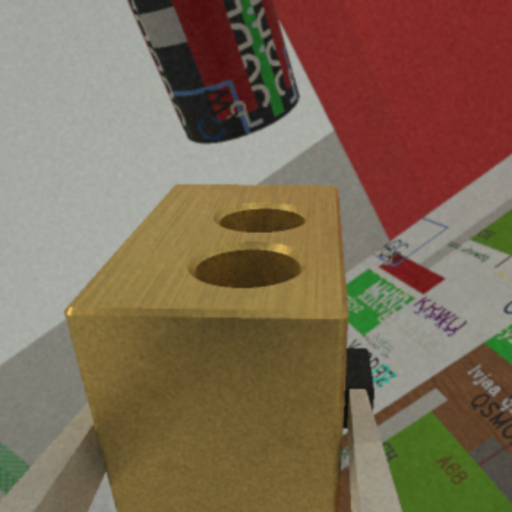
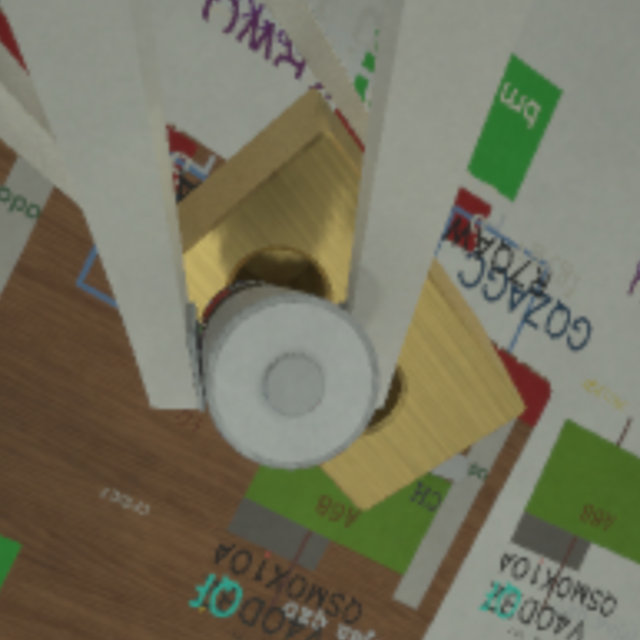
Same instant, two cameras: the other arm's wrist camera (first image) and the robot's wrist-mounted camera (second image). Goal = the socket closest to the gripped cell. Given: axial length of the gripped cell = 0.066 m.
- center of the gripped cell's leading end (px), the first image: (243, 116)
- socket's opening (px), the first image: (247, 262)
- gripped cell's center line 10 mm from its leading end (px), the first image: (218, 46)
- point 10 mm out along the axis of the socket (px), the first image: (244, 210)
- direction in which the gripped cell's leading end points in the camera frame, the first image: [0.27, 0.70, 0.66]
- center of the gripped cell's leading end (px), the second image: (250, 333)
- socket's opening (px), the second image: (278, 299)
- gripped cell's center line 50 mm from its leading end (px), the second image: (278, 367)
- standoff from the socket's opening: 26.6 mm
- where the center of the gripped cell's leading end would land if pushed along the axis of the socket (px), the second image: (252, 280)
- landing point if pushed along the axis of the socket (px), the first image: (252, 276)
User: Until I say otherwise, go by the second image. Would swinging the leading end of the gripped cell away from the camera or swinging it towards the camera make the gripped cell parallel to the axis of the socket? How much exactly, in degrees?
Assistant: towards, 19.0°
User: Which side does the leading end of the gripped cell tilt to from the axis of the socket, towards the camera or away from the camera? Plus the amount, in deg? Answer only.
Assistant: away, 19.0°
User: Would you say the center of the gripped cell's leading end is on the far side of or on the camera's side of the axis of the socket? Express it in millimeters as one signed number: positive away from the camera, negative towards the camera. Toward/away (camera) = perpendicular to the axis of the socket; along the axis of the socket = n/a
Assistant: -4.1
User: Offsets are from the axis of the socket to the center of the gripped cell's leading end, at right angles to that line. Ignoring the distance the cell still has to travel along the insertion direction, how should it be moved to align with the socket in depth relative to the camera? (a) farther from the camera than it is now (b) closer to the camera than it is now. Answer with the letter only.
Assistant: a
